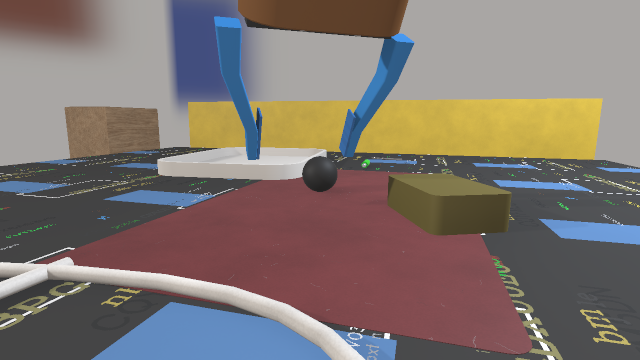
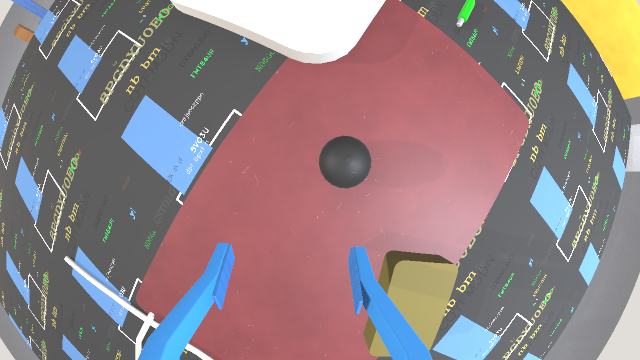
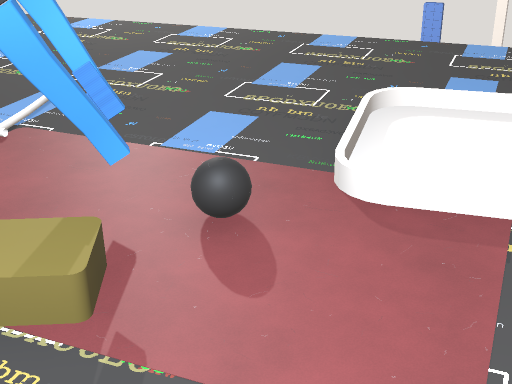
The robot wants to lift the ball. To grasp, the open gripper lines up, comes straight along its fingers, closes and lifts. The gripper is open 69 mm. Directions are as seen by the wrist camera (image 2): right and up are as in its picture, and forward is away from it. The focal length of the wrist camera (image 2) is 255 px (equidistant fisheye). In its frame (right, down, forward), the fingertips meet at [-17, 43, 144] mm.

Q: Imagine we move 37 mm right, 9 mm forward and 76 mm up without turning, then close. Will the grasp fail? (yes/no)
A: yes
